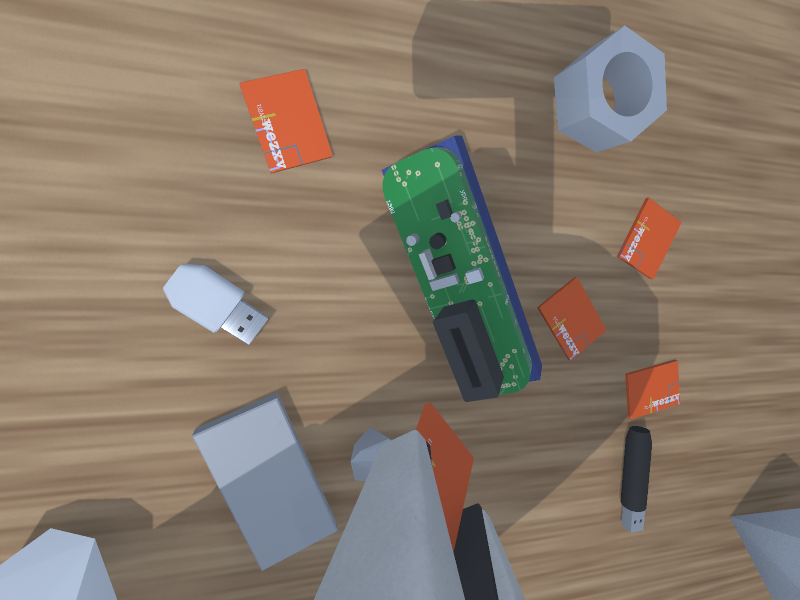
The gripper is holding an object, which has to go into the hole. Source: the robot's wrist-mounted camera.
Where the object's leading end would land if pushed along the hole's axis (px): (482, 353)
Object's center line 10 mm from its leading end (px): (441, 463)
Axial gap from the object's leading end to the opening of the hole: 45.8 mm
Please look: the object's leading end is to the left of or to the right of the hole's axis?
Right
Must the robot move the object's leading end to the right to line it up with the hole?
No
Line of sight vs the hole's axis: 32 deg
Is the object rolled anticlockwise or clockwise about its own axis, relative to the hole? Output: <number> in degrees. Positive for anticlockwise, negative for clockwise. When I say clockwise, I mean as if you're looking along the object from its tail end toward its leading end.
5
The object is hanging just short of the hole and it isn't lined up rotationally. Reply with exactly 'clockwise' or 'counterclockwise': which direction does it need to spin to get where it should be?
clockwise
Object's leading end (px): (450, 431)
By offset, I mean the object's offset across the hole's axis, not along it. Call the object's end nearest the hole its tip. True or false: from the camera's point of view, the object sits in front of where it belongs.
True
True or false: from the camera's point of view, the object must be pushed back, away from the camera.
True
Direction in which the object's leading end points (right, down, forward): [0.32, -0.61, 0.72]
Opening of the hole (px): (465, 359)
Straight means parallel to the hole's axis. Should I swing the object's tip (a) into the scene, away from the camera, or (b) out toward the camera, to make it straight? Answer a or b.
a
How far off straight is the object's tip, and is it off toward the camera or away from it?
16°, toward the camera
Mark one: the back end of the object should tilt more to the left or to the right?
left
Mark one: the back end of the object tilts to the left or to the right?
right
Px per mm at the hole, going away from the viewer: 2.3
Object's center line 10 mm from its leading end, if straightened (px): (440, 455)
